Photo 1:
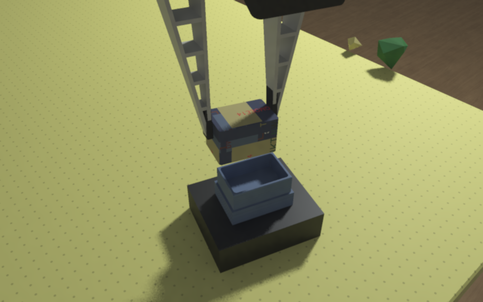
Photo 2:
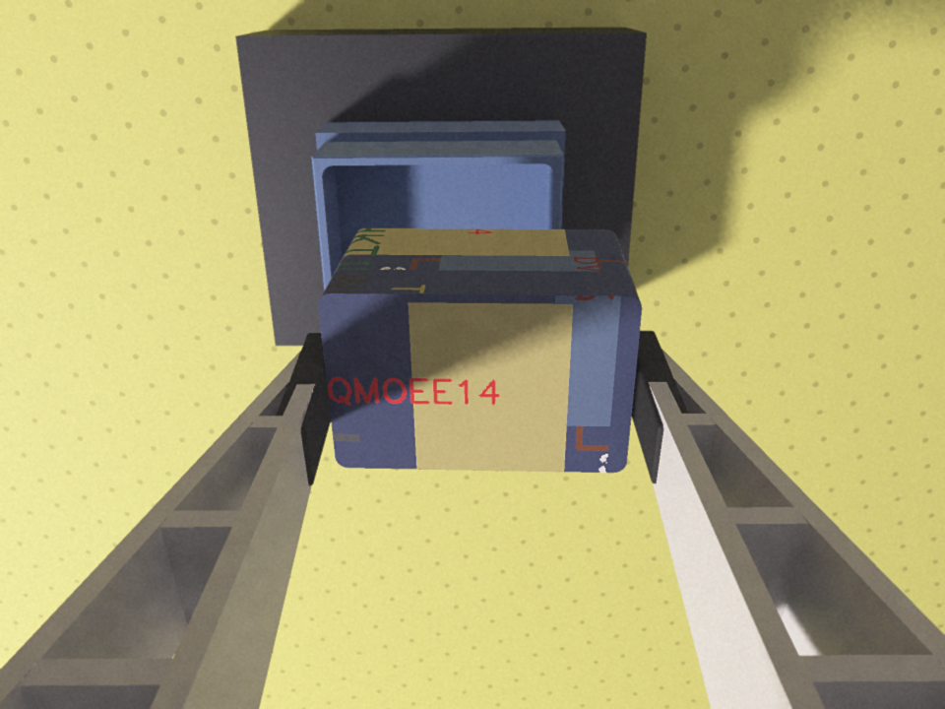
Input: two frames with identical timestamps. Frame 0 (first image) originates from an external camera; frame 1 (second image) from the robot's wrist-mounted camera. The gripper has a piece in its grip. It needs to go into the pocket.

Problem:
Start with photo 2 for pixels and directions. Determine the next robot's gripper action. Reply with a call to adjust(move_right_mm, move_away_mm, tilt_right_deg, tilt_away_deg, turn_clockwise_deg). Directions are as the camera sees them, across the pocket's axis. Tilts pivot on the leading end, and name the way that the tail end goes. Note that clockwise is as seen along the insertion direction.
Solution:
adjust(-9.8, -5.1, 2, -2, 0)
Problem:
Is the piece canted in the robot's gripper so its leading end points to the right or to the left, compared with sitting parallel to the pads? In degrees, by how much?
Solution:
Right, 2 degrees
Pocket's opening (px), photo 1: [254, 172]
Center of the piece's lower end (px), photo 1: [240, 146]
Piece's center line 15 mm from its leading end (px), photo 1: [241, 131]
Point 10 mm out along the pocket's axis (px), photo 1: [254, 162]
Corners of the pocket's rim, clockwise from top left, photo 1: [219, 168], [271, 152], [289, 176], [234, 193]
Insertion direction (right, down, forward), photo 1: [0.00, 0.76, 0.64]
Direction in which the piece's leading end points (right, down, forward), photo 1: [-0.02, 0.80, 0.60]
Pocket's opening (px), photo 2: [439, 239]
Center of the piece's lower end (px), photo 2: [485, 308]
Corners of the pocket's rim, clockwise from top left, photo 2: [320, 165], [554, 163], [549, 307], [334, 309]
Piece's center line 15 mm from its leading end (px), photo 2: [482, 344]
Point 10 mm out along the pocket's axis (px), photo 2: [437, 254]
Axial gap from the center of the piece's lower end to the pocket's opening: 25.3 mm
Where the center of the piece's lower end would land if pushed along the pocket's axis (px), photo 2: [484, 264]
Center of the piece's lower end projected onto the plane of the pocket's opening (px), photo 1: [240, 170]
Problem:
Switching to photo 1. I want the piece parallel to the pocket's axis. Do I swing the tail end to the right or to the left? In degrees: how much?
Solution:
Left, 1 degree
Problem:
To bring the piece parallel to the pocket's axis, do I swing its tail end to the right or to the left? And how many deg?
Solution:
Left, 1 degree
